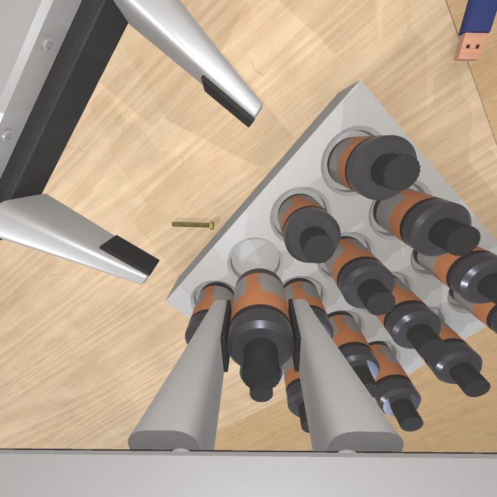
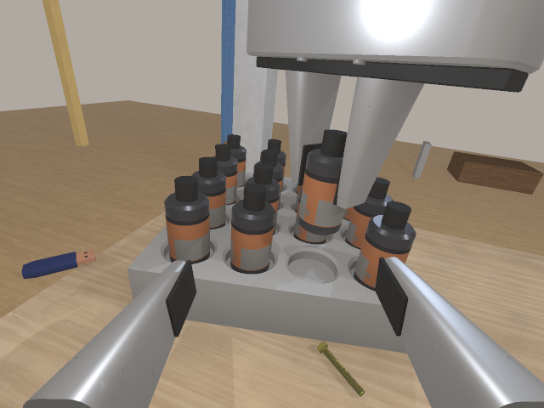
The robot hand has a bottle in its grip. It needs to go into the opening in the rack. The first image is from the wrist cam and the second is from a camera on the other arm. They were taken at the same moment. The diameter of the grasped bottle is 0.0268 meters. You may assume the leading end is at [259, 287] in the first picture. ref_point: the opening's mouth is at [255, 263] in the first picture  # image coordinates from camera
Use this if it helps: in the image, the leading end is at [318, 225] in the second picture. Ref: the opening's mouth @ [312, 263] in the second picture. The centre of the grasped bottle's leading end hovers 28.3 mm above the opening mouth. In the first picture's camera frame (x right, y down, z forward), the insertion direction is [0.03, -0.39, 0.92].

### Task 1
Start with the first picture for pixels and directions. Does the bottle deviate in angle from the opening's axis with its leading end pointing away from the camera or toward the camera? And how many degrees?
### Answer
toward, 0.1°
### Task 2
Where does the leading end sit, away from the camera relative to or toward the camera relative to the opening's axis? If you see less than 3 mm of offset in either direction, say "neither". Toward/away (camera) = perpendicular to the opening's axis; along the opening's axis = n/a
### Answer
neither
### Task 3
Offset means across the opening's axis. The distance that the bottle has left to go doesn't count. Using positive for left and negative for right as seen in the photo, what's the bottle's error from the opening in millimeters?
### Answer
-2.4 mm
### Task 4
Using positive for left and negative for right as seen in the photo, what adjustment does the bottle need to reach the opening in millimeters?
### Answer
+2.4 mm
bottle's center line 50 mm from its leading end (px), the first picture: [260, 359]
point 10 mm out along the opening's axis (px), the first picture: [255, 270]
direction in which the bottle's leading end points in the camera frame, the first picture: [0.03, -0.40, 0.92]
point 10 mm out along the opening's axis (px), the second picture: [315, 251]
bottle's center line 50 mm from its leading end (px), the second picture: [333, 146]
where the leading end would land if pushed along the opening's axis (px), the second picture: [311, 261]
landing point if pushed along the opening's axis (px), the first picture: [258, 264]
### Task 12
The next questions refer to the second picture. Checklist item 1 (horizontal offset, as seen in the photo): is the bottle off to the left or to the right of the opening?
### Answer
Left
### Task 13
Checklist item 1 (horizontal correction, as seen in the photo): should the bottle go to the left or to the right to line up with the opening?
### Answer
Right
